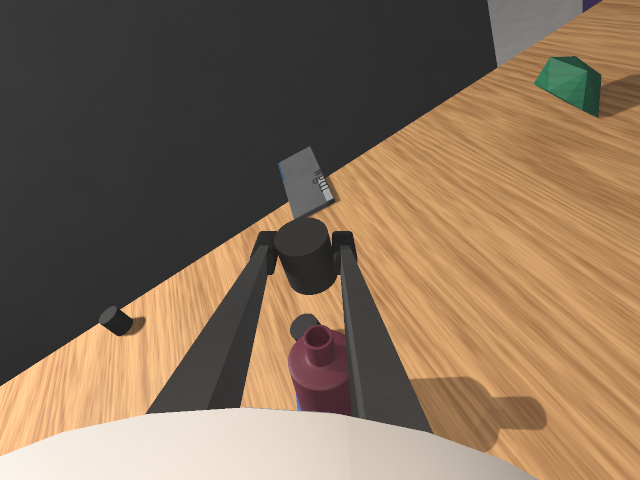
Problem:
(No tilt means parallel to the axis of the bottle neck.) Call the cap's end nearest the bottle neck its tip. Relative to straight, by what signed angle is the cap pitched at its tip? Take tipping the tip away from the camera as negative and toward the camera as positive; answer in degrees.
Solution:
-3°
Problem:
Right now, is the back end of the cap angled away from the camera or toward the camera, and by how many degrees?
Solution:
Toward the camera, 3 degrees
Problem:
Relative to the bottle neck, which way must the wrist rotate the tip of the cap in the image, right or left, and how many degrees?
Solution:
Left, 5 degrees
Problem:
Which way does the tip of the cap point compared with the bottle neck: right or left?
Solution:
Right
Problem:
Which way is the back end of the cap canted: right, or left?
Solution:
It's canted left.
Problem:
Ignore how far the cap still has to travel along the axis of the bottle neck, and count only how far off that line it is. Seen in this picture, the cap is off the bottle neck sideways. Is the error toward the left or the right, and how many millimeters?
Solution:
Toward the right, 2.8 mm
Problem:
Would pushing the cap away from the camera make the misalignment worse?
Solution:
No
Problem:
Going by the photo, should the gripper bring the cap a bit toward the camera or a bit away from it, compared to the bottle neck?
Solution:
A bit away from the camera, 5.0 mm.
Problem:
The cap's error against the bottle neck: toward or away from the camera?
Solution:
Toward
